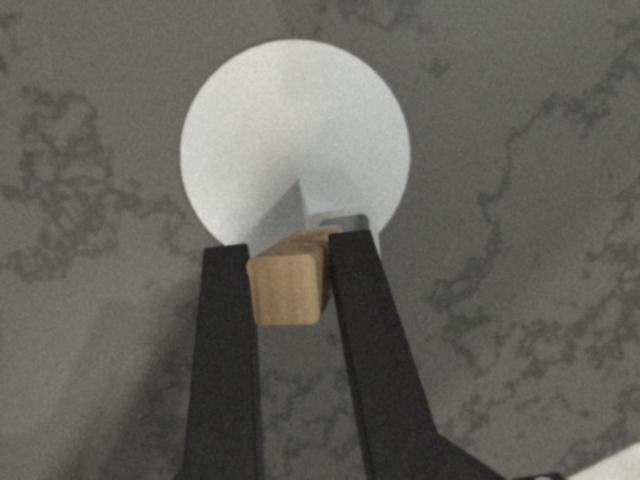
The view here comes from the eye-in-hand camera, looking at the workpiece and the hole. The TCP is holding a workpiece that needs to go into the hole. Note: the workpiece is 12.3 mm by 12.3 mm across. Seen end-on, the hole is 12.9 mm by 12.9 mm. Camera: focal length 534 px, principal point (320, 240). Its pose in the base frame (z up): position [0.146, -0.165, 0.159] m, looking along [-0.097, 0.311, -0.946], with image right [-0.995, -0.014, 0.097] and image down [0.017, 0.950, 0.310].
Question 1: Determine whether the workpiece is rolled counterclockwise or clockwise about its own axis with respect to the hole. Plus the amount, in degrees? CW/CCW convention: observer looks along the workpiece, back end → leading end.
Clockwise, 2 degrees

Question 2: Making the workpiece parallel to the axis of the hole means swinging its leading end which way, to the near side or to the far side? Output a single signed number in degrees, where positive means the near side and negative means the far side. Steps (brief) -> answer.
Leading end at (319, 254)
30 mm back along its center line: (292, 281)
If it were straight, that would be at (335, 307)
The difference has a component of 36.0 px to the near side
At about 4.84 px/mm, that's 36.0 / 4.84 = 7.4 mm
Its back end leans asin(7.4 / 30) = 14° that way, so its leading end points to the far side
Answer: 14

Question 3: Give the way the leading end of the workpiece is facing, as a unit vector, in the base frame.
[-0.27, 0.16, -0.95]

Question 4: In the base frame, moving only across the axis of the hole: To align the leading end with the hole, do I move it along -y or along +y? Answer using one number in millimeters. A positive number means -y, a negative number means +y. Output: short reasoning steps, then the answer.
Move right ≈ 7.2 mm, along [-0.94, -0.35, 0.00]
Move to the far side ≈ 1.7 mm, along [-0.35, 0.94, 0.00]
y: 7.2 × -0.35 + 1.7 × 0.94 = -0.9 mm
Answer: 0.9

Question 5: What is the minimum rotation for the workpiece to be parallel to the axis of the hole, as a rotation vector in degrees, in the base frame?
[-9, -16, 0]

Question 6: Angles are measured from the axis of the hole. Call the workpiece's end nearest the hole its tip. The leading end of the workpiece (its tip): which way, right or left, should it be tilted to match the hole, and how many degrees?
Left, 11°

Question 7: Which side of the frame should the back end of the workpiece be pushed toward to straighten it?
Right

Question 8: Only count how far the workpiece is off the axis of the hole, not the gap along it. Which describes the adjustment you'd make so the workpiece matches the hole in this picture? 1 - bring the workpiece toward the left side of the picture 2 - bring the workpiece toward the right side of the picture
2
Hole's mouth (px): (345, 241)
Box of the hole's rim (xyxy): [317, 213, 372, 267]
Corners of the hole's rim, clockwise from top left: (317, 220), (368, 213), (372, 260), (324, 267)
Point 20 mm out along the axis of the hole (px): (358, 269)
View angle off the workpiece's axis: 14 degrees
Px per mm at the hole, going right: 3.9

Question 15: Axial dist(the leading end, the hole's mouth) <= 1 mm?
No
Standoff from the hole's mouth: 7.2 mm
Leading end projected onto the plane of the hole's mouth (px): (317, 244)
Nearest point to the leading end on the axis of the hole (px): (350, 250)
